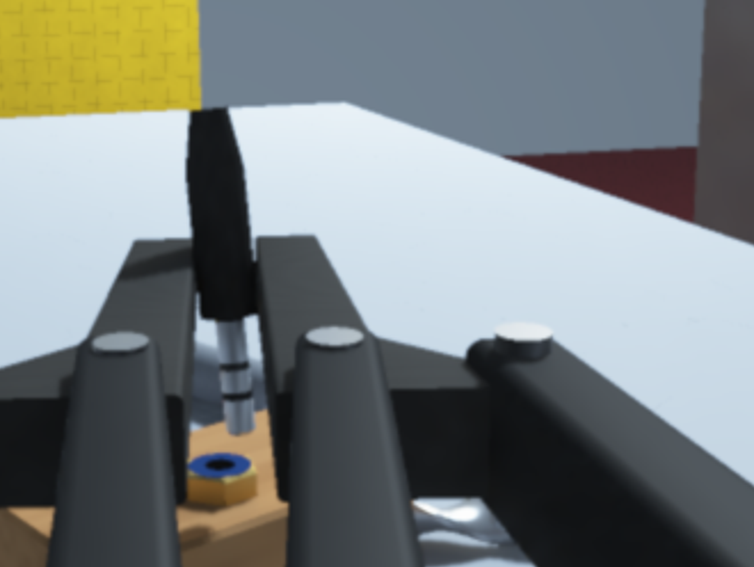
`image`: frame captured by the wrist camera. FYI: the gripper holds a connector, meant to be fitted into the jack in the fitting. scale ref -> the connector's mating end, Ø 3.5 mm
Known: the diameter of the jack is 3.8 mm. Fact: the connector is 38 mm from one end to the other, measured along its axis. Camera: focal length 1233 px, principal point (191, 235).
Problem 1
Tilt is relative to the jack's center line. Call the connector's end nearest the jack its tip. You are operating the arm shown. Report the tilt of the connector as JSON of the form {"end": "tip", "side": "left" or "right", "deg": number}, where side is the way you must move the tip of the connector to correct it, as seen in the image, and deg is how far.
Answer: {"end": "tip", "side": "left", "deg": 4}
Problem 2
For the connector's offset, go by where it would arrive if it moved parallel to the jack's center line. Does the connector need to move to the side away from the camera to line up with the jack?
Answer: Yes
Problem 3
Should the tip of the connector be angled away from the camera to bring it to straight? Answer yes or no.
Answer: yes
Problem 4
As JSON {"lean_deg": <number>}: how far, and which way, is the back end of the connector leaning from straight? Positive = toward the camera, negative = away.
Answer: {"lean_deg": -7}
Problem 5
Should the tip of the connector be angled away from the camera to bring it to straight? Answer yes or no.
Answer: yes
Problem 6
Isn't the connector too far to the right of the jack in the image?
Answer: Yes
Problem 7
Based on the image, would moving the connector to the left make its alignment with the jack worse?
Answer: No
